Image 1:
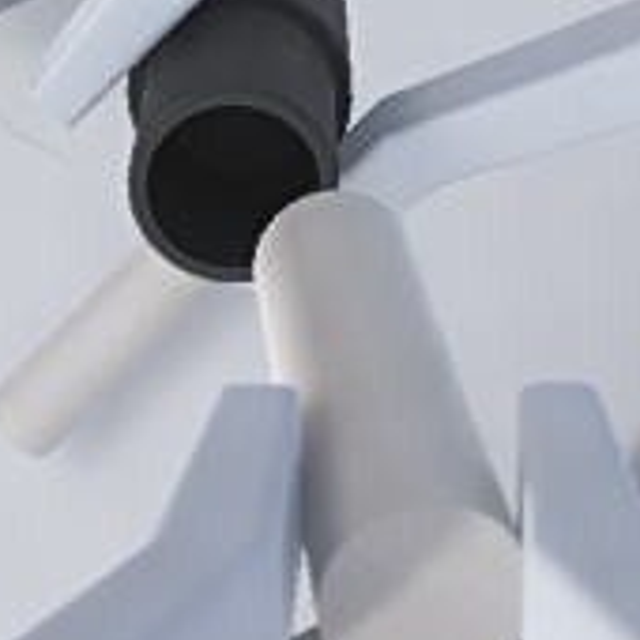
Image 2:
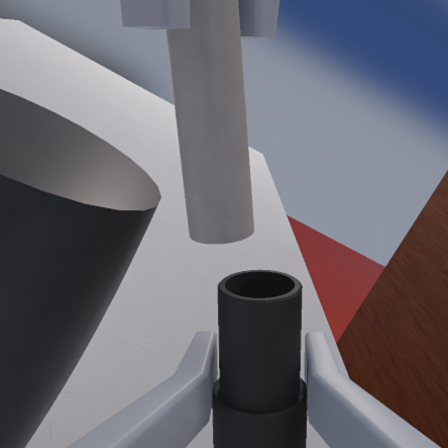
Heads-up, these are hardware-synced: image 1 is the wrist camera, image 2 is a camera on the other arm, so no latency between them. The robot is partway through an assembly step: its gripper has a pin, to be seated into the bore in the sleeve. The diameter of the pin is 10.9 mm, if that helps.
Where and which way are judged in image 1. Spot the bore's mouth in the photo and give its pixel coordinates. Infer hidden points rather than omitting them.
(233, 187)
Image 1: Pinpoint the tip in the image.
(335, 265)
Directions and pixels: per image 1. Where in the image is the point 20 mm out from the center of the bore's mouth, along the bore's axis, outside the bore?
(225, 298)
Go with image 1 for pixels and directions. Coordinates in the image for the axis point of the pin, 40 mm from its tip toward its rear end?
(416, 564)
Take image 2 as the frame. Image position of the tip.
(222, 232)
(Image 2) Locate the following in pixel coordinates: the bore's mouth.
(259, 284)
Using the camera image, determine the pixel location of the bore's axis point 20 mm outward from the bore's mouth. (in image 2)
(260, 173)
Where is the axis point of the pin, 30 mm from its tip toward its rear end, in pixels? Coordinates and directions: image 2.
(204, 42)
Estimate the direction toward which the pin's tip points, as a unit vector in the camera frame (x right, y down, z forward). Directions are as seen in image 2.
[0.05, 0.93, 0.37]
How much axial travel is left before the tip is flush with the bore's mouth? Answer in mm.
10.8 mm
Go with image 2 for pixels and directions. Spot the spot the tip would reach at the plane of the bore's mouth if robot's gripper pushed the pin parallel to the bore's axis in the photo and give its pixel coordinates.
(223, 292)
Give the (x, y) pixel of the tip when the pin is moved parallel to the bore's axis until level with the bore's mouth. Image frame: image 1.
(332, 208)
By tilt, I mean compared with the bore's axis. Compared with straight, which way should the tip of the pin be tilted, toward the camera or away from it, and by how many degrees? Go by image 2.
Toward the camera, 3°
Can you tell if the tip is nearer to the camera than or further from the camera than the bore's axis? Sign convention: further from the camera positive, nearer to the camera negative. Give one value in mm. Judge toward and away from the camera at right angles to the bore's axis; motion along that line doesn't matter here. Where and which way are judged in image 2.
-3.4
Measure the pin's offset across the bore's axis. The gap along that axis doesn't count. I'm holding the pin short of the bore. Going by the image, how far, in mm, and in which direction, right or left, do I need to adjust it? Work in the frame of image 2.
6.4 mm, right
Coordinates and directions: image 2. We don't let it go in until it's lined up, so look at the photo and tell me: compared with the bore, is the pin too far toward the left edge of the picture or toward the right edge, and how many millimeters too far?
Toward the left edge, 6.4 mm
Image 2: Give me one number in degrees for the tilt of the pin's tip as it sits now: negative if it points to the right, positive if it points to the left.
-4°
